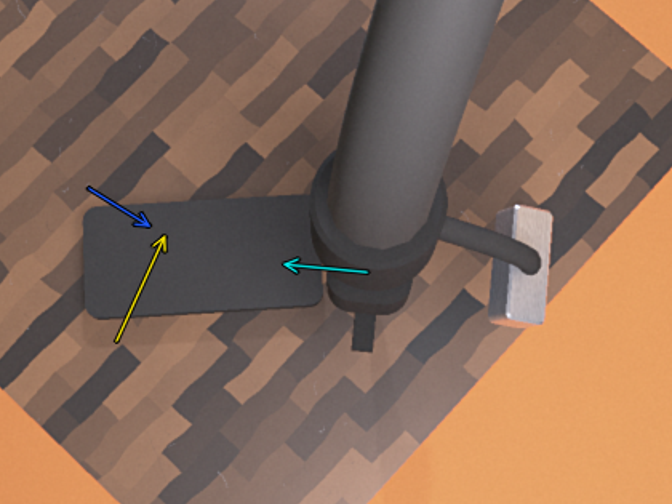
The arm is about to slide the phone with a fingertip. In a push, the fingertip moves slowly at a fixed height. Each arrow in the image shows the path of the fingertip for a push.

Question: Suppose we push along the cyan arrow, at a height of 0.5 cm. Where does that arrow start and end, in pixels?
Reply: From [367, 272] to [284, 264]

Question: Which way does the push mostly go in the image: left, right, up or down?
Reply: left

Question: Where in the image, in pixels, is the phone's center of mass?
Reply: [202, 256]

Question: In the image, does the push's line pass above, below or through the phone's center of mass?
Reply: Through it

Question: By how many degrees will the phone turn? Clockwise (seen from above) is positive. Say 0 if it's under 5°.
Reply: 0
